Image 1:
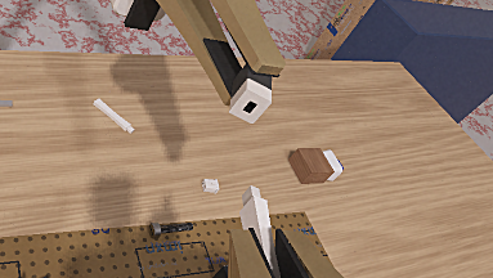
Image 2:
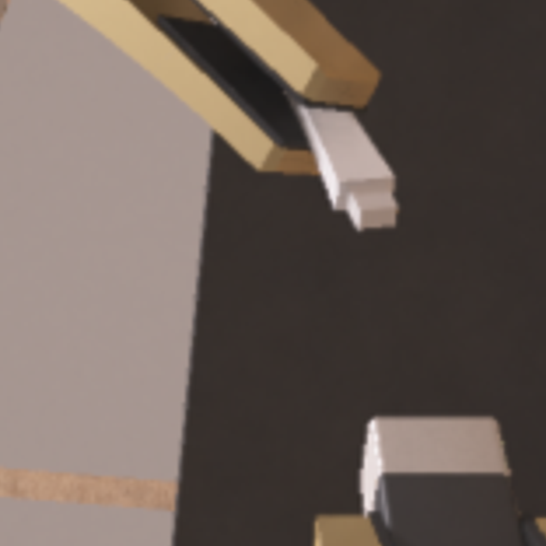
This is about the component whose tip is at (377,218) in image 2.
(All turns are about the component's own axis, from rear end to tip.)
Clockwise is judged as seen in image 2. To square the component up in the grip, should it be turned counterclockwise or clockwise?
clockwise
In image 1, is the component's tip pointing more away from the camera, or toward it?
away
